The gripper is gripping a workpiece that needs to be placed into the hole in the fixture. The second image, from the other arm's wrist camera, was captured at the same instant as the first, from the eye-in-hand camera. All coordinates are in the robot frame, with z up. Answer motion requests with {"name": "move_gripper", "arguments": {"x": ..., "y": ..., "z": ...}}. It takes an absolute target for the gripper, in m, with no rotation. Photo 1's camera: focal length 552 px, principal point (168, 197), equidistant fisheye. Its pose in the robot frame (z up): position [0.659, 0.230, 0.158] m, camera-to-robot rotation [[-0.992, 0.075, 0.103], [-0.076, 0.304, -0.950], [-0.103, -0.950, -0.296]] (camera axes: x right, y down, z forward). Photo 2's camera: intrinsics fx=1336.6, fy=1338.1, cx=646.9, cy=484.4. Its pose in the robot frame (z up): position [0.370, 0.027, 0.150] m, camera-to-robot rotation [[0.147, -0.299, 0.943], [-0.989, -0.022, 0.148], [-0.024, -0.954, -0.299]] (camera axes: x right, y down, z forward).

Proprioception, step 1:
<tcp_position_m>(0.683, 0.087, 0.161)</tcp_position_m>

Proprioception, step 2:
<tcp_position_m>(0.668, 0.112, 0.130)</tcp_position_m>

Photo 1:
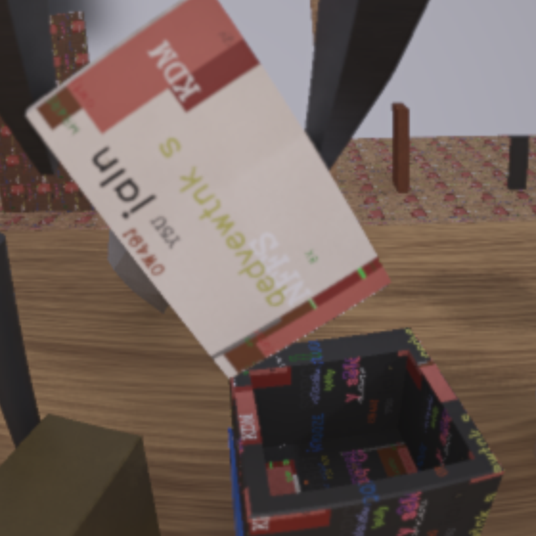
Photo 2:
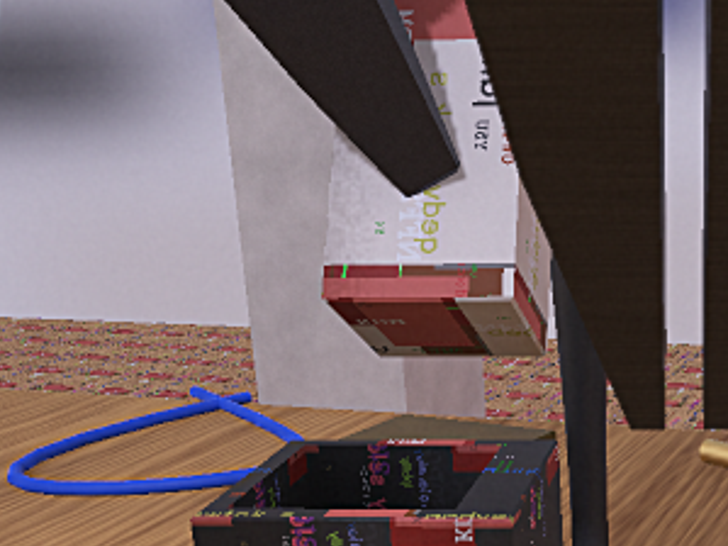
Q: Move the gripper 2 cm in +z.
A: {"name": "move_gripper", "arguments": {"x": 0.668, "y": 0.112, "z": 0.150}}
